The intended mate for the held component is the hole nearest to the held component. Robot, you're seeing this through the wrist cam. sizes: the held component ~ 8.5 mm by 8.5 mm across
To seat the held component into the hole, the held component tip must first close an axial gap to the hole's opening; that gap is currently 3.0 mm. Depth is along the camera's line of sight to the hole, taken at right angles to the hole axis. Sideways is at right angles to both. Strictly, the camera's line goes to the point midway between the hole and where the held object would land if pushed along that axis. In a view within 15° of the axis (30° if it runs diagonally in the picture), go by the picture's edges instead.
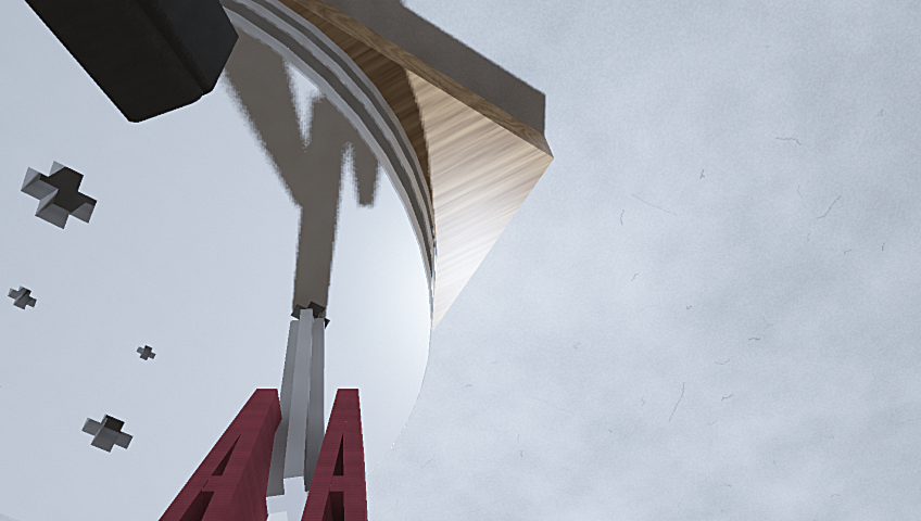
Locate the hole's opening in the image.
[310, 317]

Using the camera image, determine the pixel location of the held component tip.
[307, 324]

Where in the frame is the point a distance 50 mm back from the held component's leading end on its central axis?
[300, 426]

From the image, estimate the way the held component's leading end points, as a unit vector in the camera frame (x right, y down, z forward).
[-0.20, -0.26, 0.95]

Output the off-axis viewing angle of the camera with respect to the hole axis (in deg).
35°

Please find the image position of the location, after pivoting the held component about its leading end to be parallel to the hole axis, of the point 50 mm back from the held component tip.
[251, 470]

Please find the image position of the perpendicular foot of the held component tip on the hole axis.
[307, 324]

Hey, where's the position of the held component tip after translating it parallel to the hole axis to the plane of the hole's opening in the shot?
[310, 318]

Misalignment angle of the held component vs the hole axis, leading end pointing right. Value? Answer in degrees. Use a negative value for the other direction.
-6

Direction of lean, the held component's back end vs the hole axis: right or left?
right

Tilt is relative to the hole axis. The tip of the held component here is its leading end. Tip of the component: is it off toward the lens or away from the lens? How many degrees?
Away from the lens, 14°

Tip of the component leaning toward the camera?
No

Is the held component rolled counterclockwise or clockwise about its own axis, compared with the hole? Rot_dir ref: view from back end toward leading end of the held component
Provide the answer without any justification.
counterclockwise

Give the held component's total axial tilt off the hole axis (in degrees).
16°
